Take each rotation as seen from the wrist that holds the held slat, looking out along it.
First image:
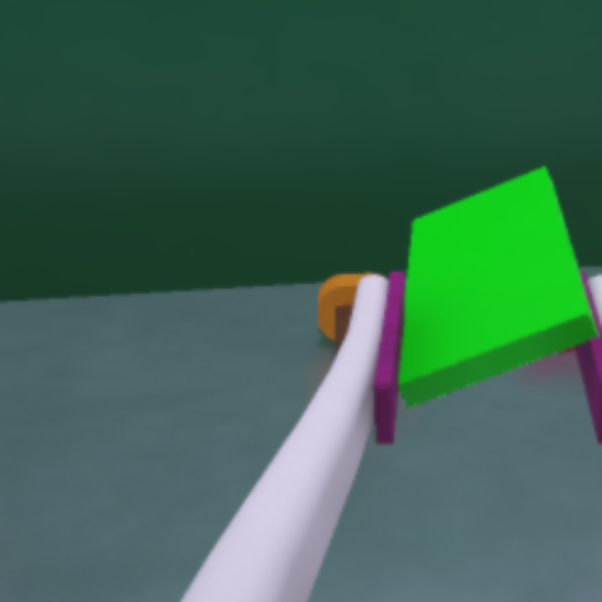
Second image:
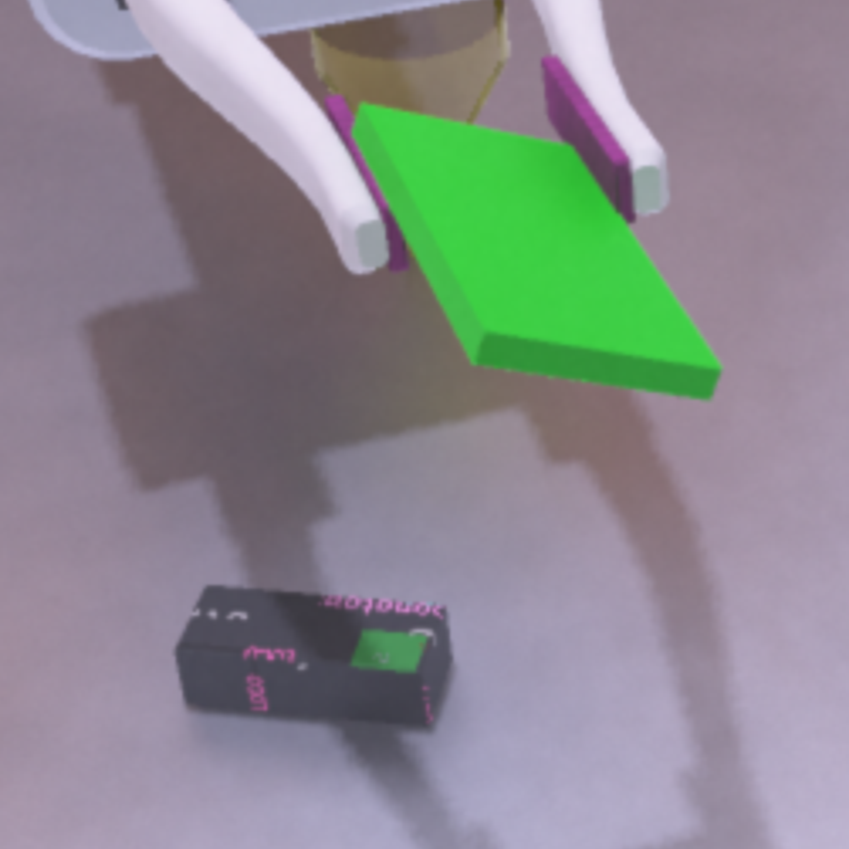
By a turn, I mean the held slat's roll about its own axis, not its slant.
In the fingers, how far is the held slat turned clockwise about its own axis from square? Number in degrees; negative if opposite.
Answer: -23.7
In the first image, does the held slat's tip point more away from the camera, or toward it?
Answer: Away
